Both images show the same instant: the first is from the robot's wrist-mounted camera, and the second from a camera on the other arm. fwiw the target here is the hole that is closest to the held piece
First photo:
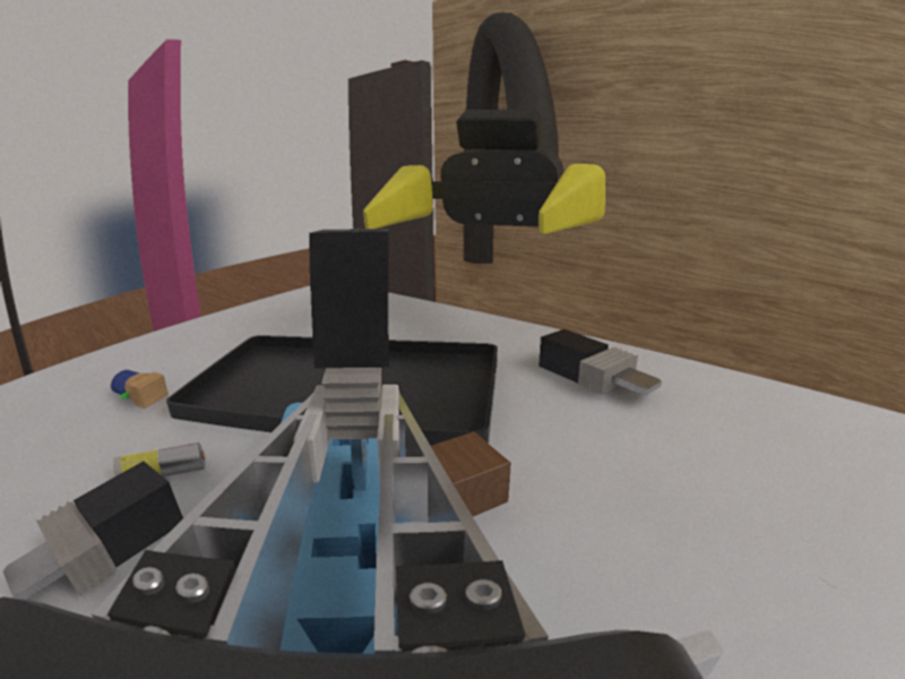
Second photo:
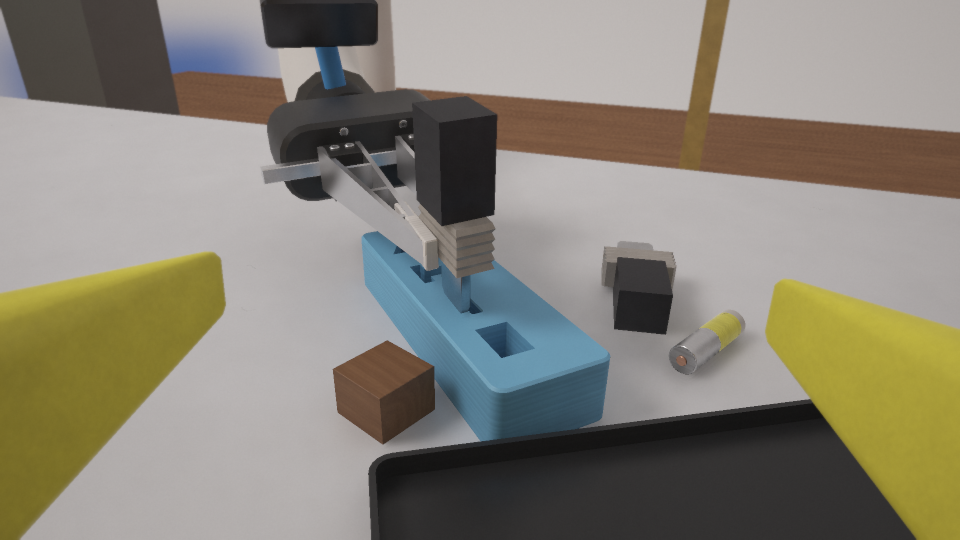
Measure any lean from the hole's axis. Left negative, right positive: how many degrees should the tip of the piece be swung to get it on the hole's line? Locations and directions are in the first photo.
3°
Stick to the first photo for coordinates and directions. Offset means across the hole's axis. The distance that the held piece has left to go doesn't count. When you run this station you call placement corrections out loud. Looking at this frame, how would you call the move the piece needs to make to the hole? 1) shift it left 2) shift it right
1
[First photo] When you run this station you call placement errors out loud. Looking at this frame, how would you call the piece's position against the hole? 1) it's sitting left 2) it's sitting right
2
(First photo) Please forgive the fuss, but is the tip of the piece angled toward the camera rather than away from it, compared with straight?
Yes
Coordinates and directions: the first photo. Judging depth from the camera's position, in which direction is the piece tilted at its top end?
Away from the camera's position
